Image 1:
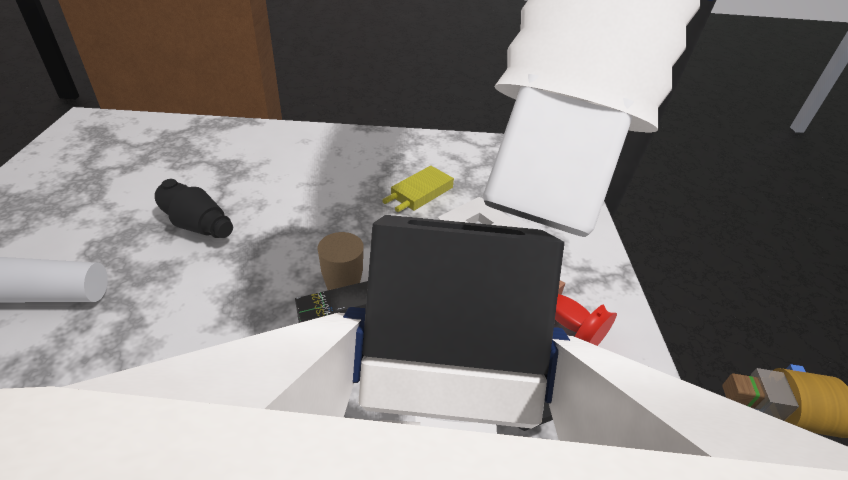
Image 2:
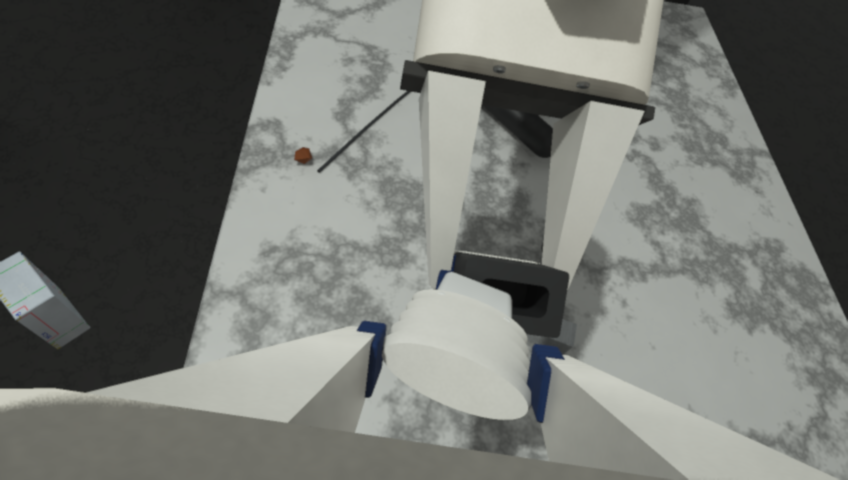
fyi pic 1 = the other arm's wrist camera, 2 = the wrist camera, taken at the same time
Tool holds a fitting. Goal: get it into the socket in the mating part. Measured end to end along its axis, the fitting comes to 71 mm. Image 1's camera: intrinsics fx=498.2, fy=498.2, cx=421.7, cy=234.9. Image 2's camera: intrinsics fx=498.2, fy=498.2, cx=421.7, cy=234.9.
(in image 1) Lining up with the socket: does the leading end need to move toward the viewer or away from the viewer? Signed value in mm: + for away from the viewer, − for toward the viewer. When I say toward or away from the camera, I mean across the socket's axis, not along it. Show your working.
Image 1: leading end at (534, 218), socket at (465, 227)
Image 2: leading end at (474, 295), socket at (513, 298)
Let g be the gap along the axis, d the offset away from image 1's camera, and s the offset to the right in image 1
s ≈ 15.4 mm
In image 1 it looks 3.5 mm out along the axis: 1.0 g + 0.1 d - 0.01 s = 3.5
In image 2 it looks 6.6 mm across the axis (down is positive): 0.96 d + 0.26 s = 6.6
Solving: g = 3.4 mm, d = 2.7 mm
Answer: -2.7

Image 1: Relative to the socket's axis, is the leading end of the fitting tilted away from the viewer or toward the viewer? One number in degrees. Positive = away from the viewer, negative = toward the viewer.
-11

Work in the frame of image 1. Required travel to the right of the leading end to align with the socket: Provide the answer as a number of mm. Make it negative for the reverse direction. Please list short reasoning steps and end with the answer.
Leading end at (534, 218), socket at (465, 227)
Gap along the axis ≈ 3.3 mm
Pushed straight in, it lands at (533, 233)
Its miss has a component of 67.8 px to the right
Scale that way ≈ 4.4 px/mm
Offset = 67.8 / 4.4 = 15.4 mm
Answer: -15.4

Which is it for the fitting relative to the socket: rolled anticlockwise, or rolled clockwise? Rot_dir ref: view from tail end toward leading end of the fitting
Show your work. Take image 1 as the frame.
Across its leading end, its midline runs from (484, 202) to (587, 235)
Matched to the socket, that would run from (484, 201) to (584, 236)
So it's rolled about 11° clockwise
Answer: clockwise

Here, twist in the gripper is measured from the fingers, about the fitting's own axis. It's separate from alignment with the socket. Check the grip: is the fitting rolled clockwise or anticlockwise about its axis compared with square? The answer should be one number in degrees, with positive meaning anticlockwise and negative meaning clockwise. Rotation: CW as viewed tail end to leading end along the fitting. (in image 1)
-13

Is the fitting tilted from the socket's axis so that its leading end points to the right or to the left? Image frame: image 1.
left
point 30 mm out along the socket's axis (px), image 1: (479, 93)
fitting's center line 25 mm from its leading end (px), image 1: (570, 116)
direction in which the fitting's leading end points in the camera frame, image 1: [-0.33, 0.94, -0.03]
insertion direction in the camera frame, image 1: [-0.09, 0.99, 0.12]
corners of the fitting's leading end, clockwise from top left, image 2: (448, 270), (511, 295), (500, 321), (438, 296)
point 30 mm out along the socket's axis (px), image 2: (540, 314)
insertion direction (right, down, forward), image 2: [-0.09, -0.04, 0.99]
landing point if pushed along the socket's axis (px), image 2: (473, 294)

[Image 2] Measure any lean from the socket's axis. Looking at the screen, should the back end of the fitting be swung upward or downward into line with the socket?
upward

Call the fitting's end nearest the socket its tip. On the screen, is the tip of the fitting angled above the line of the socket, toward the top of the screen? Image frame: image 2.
Yes

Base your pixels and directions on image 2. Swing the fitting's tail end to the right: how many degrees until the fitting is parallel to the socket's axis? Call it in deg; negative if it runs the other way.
15

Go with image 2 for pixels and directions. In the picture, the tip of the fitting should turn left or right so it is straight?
left
